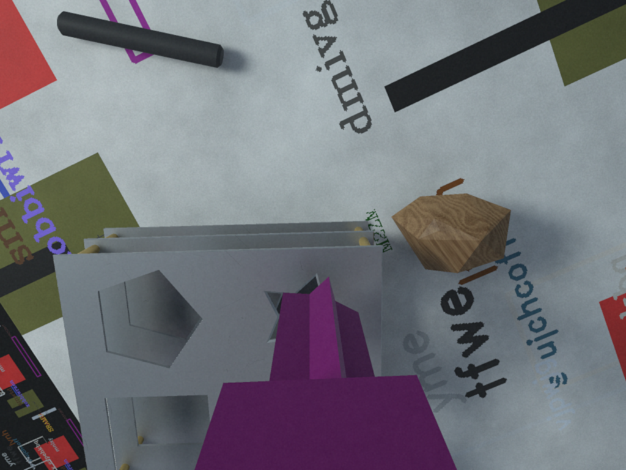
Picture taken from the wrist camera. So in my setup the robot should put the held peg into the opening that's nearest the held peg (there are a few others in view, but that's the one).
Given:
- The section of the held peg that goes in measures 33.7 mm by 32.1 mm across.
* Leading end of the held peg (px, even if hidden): x=317, y=312
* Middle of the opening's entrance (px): x=303, y=316
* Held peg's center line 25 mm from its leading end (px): x=318, y=338
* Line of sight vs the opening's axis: 23 degrees
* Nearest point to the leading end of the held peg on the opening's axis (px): x=302, y=334
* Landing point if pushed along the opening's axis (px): x=316, y=296

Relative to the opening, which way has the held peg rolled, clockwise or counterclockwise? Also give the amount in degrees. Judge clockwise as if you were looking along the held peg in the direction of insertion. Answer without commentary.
1 degree counterclockwise

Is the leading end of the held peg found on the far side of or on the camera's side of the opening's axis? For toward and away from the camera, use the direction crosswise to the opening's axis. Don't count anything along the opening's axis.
Camera's side
